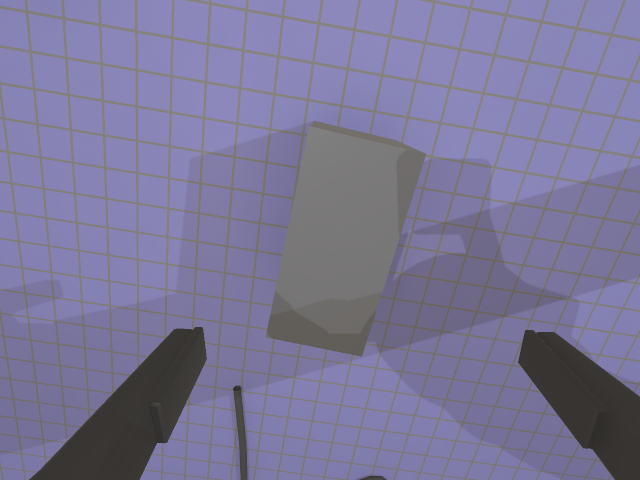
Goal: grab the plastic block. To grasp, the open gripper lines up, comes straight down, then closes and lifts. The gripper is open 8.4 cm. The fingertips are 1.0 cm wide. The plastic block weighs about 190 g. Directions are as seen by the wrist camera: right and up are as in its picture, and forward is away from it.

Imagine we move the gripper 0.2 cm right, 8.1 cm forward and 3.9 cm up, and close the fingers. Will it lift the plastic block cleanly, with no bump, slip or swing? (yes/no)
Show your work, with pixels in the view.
Open fingertips: (260, 217) and (433, 218)
Their height above the table: 1.5 cm
Way in: clear.
The fingers overlap it by 4.3 cm from their tips.
Width at the pads: 4.4 cm
Once gripped, the pads press on it about 10° from head-on.
Weight: about 190 g
Center of mass: (336, 230), 0.2 cm horizontally from the middle of where it's gripped
The pads can hold that.
Answer: yes

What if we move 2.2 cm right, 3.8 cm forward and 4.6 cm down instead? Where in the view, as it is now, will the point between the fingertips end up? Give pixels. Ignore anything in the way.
(408, 438)
